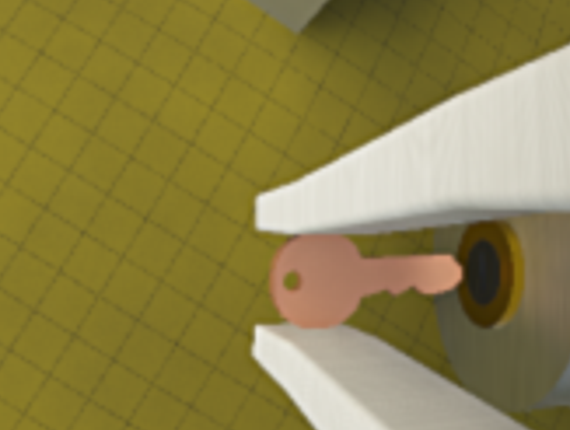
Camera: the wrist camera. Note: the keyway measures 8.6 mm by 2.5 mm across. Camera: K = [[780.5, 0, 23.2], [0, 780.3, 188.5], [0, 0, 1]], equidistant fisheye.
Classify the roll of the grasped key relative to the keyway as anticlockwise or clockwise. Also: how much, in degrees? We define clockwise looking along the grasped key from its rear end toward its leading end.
Unclear from this view: somewhere between 37 degrees clockwise and 4 degrees anticlockwise. I'd look again from closer, or from another side.

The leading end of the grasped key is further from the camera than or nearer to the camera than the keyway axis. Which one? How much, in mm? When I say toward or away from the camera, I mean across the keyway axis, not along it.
Nearer, 0.1 mm

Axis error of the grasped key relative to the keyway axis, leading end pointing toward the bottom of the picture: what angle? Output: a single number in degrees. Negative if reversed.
0
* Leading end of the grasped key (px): [458, 273]
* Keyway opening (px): [482, 272]
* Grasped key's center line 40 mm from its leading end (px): [287, 280]
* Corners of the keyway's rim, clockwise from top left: [478, 253], [484, 252], [487, 292], [481, 292]
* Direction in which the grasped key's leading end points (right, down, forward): [1.00, 0.00, 0.00]
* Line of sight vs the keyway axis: 56 degrees
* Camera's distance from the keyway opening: 17.7 cm
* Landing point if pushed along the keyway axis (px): [483, 272]
